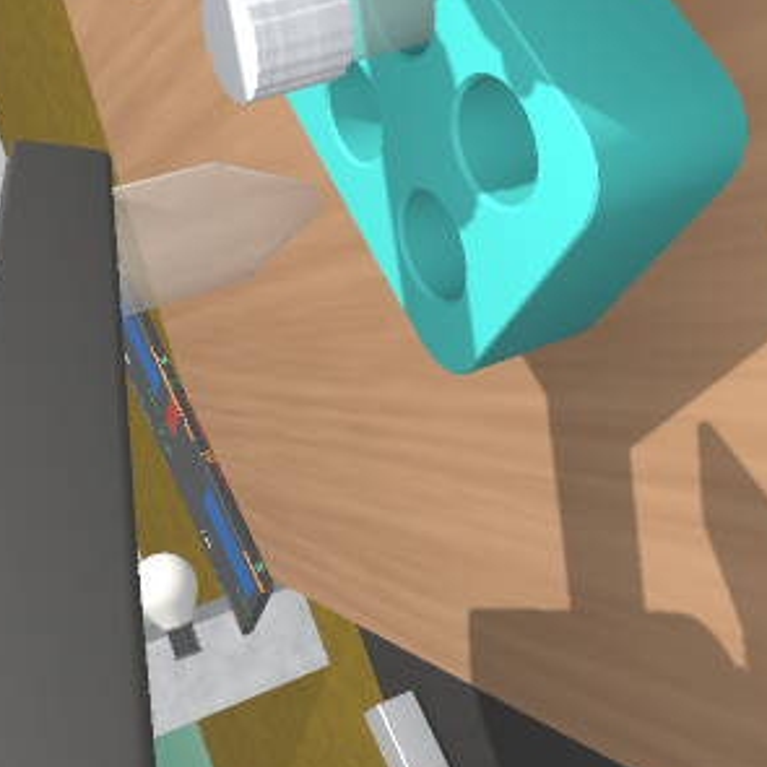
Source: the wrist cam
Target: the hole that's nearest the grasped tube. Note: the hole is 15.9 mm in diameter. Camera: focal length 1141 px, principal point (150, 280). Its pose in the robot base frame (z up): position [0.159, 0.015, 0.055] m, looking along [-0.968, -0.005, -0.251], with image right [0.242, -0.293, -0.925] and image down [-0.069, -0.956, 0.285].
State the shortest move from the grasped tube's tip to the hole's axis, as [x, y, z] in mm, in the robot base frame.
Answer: [0.1, 0.1, 0.0]
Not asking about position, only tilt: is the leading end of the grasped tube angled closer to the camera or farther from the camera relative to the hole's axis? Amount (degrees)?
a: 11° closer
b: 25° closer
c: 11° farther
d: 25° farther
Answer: c
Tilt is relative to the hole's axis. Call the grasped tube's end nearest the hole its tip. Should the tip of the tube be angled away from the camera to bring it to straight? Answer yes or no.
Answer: no
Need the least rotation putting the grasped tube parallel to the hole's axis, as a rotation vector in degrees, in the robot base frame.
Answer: [1, -11, 0]
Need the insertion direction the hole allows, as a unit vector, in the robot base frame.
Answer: [0.00, 0.00, -1.00]
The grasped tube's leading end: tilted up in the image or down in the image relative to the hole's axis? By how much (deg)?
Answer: Down, 1°
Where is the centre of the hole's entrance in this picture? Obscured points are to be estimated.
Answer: (492, 143)
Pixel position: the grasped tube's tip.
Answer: (313, 197)
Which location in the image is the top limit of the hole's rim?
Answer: (473, 79)
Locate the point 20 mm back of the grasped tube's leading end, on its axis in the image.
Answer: (162, 239)
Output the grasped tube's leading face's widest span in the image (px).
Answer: 29 px
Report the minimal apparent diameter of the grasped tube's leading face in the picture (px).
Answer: 16 px
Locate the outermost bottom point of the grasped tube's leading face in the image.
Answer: (317, 211)
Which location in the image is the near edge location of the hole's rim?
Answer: (529, 132)
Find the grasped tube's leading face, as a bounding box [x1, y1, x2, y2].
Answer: [304, 183, 322, 211]
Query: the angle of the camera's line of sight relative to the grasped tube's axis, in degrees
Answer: 56°
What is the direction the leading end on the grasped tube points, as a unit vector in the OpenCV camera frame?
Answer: [0.87, -0.25, 0.43]
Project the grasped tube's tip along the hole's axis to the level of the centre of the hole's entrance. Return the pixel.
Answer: (491, 144)
